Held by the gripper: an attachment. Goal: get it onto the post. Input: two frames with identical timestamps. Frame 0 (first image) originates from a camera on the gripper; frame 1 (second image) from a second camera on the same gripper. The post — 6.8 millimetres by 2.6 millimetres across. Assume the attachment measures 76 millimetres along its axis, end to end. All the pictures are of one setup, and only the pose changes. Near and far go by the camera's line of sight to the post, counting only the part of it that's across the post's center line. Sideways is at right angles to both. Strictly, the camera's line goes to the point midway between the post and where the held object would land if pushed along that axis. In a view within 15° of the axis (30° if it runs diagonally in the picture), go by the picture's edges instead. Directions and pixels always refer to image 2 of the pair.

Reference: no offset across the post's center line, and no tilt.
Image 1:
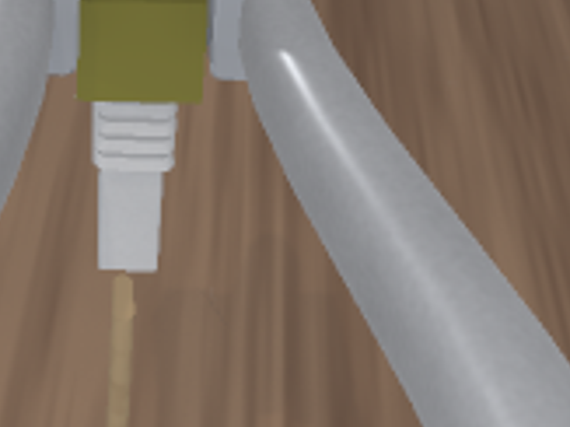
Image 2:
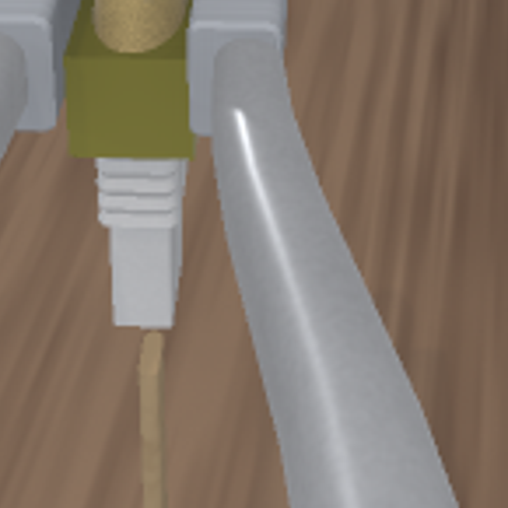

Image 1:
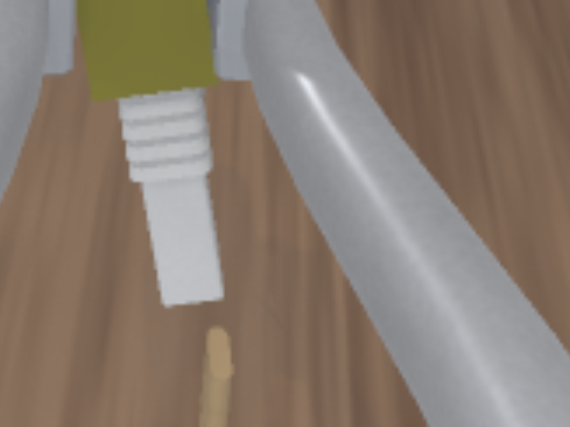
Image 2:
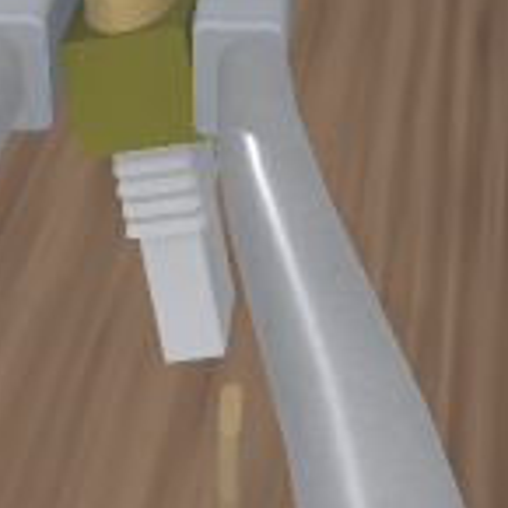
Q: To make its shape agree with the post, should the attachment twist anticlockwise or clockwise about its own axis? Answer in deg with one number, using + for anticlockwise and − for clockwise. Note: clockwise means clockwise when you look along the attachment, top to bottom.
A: 0
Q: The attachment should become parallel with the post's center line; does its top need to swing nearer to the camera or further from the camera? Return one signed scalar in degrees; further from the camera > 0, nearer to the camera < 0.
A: -14
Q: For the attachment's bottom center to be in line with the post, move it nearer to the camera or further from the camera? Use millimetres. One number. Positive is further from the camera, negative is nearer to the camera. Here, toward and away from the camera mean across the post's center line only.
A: -3.9
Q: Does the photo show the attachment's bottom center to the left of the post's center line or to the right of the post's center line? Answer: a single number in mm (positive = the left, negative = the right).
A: 3.3
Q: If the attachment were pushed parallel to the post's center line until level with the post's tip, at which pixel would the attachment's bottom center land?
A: (202,381)

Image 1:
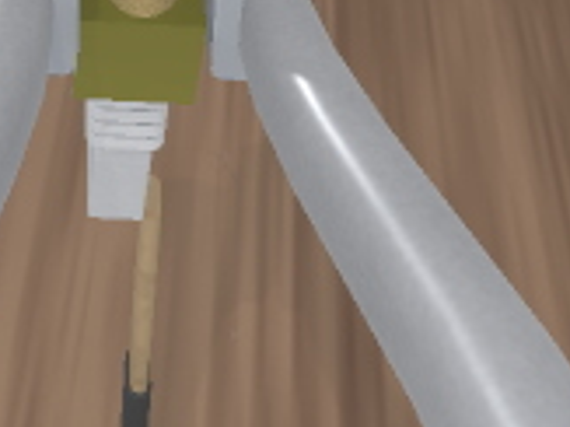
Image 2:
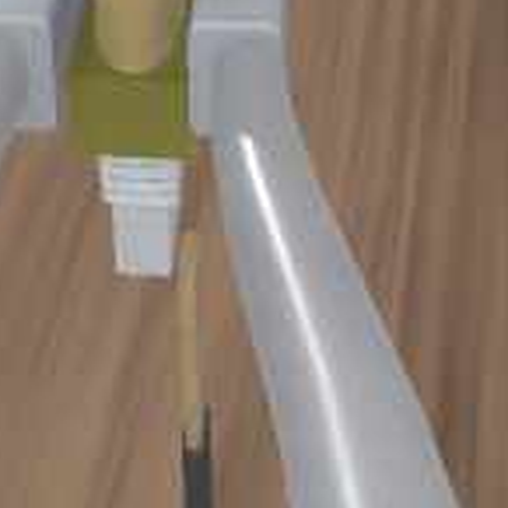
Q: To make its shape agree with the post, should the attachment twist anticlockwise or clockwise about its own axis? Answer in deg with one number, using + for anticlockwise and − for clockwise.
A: 0
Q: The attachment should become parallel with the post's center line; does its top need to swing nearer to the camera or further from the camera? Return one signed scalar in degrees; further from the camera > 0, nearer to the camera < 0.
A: 5
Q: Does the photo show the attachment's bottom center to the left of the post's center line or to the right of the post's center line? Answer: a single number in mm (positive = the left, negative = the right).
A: 5.1
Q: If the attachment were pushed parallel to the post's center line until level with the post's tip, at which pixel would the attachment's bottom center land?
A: (150,256)

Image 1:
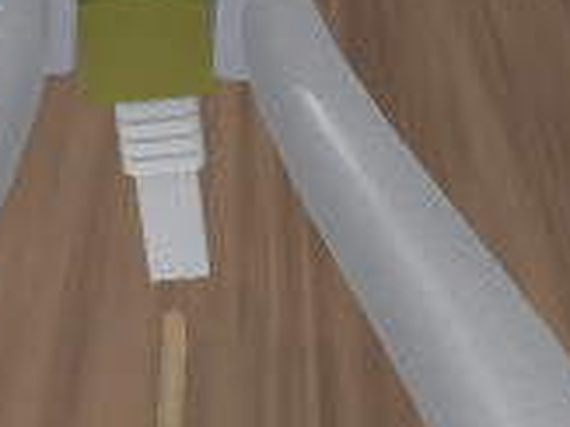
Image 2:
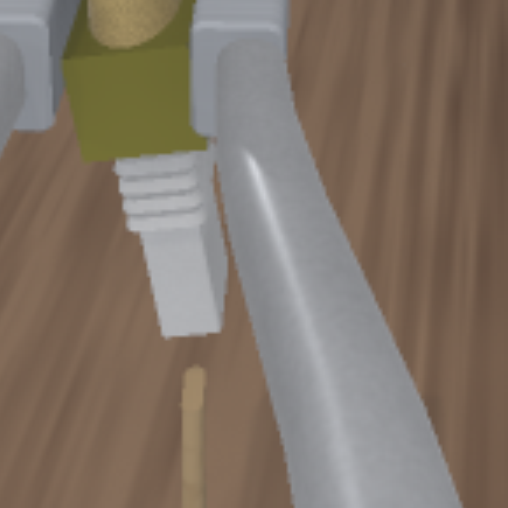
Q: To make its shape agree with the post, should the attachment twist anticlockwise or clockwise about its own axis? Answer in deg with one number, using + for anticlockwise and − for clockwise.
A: 1
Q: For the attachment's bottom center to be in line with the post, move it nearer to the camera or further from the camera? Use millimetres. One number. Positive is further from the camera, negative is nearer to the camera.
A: -3.7
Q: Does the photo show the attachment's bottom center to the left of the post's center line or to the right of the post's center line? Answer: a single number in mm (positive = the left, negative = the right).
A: -0.5
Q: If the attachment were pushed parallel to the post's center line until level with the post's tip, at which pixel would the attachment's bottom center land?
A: (197,364)

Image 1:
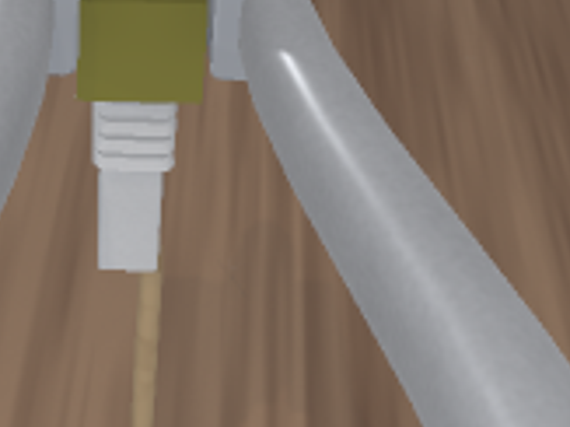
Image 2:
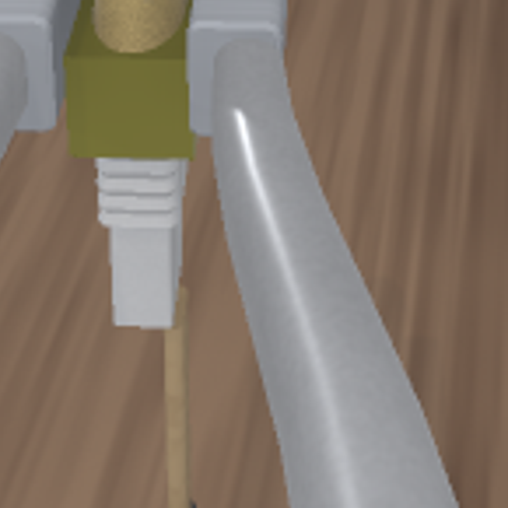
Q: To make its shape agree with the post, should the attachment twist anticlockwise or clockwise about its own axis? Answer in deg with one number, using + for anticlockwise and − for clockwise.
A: 0
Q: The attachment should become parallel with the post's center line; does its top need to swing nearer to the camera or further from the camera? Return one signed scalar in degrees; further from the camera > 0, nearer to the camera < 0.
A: 0
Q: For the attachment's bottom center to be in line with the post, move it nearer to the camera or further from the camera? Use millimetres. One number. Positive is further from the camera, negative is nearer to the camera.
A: -0.4
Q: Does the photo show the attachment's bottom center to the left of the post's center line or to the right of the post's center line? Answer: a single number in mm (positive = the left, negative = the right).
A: 3.2
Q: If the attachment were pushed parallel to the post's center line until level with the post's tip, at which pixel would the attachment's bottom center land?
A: (149,306)

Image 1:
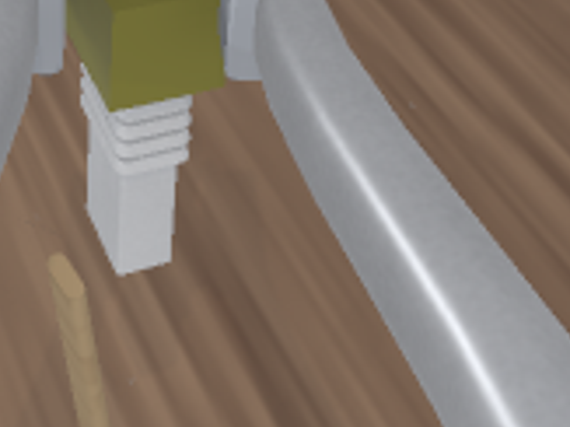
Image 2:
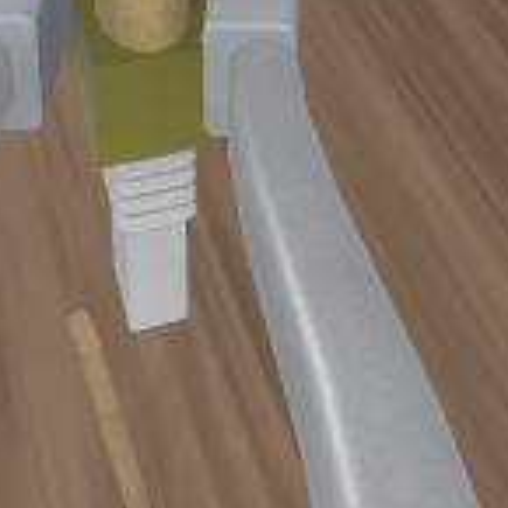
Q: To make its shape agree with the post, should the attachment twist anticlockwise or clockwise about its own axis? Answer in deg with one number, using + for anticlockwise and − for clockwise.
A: 10
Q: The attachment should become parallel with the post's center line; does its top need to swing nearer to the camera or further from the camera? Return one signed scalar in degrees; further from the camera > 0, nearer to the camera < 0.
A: -2
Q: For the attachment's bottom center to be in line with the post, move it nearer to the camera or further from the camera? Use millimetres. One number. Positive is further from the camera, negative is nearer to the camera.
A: -1.2
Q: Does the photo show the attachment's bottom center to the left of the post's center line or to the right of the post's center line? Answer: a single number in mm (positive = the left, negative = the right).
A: -8.9
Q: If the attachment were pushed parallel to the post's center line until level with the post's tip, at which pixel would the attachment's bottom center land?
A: (151,295)
